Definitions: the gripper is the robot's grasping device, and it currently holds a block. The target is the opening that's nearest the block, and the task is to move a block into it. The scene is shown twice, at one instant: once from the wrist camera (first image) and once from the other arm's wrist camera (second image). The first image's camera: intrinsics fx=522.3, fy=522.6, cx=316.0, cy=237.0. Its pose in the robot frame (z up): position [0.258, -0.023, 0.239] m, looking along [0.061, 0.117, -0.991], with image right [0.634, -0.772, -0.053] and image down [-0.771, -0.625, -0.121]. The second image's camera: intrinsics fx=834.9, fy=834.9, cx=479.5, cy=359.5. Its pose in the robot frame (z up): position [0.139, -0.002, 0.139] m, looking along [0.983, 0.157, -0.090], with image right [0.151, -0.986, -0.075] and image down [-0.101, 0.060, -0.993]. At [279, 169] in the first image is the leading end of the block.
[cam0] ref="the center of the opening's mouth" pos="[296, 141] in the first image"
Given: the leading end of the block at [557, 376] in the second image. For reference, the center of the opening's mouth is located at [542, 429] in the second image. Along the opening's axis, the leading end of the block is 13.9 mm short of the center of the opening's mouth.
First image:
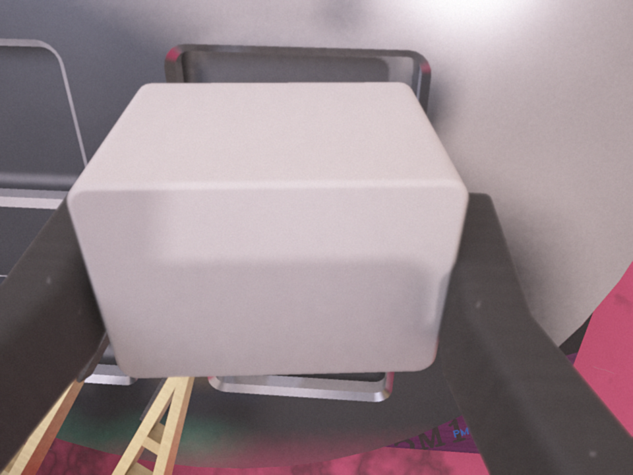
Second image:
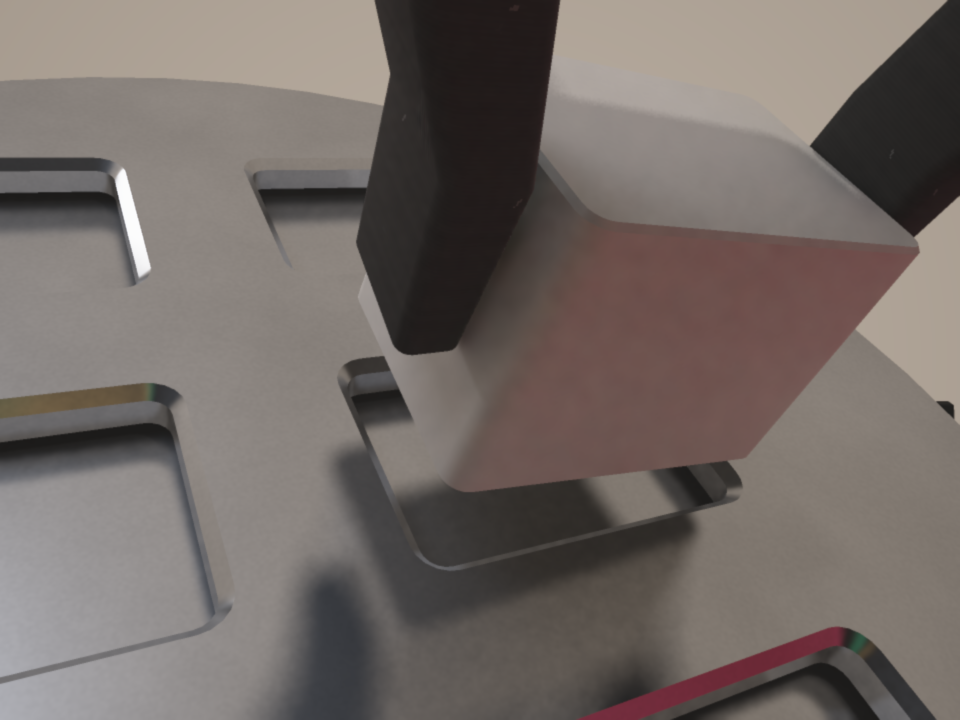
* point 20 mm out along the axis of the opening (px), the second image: [577, 340]
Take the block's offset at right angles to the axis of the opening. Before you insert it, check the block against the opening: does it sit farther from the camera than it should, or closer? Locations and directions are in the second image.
Closer
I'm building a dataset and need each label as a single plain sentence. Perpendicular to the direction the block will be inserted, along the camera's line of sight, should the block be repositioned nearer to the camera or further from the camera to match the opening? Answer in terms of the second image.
It should be repositioned further from the camera.
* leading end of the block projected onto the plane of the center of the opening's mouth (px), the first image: [286, 146]
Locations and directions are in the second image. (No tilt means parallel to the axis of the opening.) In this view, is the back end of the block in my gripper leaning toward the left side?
No
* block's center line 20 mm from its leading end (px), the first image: [277, 217]
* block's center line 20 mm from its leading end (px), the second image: [613, 280]
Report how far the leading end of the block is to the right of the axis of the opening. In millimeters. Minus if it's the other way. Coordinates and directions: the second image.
-0.8
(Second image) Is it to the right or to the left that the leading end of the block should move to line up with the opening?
right
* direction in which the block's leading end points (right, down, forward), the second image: [-0.35, 0.71, 0.60]
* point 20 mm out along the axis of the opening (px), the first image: [286, 175]
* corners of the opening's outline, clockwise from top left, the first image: [170, 52], [424, 59], [405, 219], [191, 208]
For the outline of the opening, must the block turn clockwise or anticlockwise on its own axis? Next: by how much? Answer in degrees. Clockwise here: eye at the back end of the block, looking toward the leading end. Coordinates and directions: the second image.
0 deg
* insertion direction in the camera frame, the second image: [-0.23, 0.75, 0.63]
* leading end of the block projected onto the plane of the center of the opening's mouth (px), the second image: [533, 437]
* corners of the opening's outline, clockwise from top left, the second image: [343, 368], [617, 336], [740, 489], [432, 563]
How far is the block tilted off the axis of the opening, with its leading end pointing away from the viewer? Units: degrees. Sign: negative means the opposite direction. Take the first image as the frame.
-1
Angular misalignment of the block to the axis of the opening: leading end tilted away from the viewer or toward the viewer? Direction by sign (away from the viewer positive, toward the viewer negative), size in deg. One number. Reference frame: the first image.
-1
